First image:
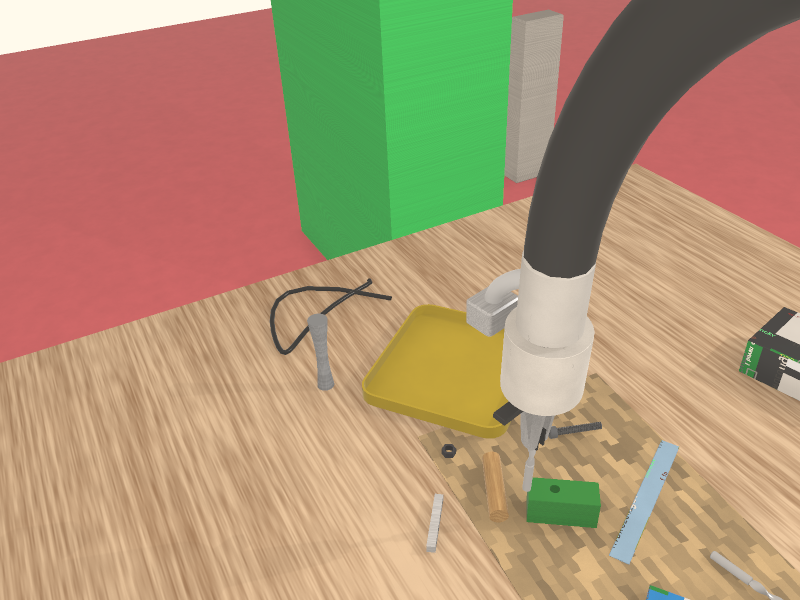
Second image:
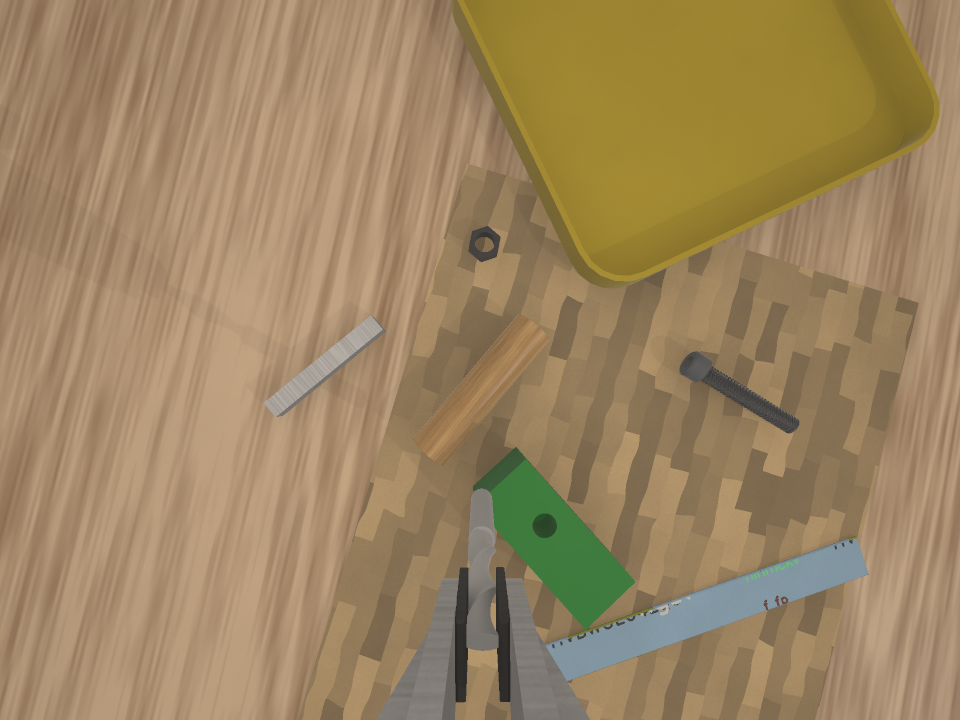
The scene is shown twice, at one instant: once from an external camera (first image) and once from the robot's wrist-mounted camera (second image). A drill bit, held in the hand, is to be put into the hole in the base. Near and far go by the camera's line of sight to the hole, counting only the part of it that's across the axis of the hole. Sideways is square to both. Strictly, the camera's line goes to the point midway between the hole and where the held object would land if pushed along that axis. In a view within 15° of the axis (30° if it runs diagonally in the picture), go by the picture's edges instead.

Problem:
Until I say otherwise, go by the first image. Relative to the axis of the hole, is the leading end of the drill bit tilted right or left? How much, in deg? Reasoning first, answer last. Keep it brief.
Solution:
Leading end at (526, 488)
50 mm back along its center line: (531, 452)
If it were straight, that would be at (530, 449)
The difference has a component of 1.6 px right
At about 1.22 px/mm, that's 1.6 / 1.22 = 1.3 mm
Its rear end leans asin(1.3 / 50) = 1° that way, so its leading end points left
Answer: left, 1°

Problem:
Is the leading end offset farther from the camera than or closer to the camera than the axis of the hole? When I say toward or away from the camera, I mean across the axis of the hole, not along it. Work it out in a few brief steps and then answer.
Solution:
The first image: leading end at (526, 488), hole at (554, 488)
The second image: leading end at (481, 498), hole at (544, 525)
Let g be the gap along the axis, d the offset away from the first image's camera, and s the offset to the right in the first image
s ≈ -24.4 mm
In the first image it looks -4.2 mm out along the axis: 0.65 g + 0.76 d + 0.02 s = -4.2
In the second image it looks -14.8 mm across the axis (right is positive): 0.99 d + 0.11 s = -14.8
Solving: g = 8.6 mm, d = -12.2 mm
Answer: closer

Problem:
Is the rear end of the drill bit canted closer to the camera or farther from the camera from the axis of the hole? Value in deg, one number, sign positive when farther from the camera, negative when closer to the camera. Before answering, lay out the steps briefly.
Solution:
Leading end at (526, 488)
50 mm back along its center line: (531, 452)
If it were straight, that would be at (530, 449)
The difference has a component of 3.1 px closer to the camera
At about 0.89 px/mm, that's 3.1 / 0.89 = 3.5 mm
Its rear end leans asin(3.5 / 50) = 4° that way, so its leading end points farther from the camera
Answer: -4
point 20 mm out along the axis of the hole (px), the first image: (556, 473)
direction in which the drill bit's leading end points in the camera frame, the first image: [0.03, 0.76, 0.65]
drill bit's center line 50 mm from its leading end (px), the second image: (482, 565)
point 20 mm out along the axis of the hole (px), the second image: (555, 545)
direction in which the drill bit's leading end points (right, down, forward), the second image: [0.00, -0.02, 1.00]
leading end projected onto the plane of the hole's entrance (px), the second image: (480, 492)
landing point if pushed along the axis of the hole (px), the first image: (525, 495)

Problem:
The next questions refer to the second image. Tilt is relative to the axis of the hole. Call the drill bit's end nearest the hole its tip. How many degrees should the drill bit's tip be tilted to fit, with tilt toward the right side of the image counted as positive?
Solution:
-4°

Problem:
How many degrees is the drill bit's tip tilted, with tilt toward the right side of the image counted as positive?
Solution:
4°

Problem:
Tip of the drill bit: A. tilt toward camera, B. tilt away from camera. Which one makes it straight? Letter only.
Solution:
B

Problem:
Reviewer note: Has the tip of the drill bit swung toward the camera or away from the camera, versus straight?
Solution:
The tip has swung 2° toward the camera.
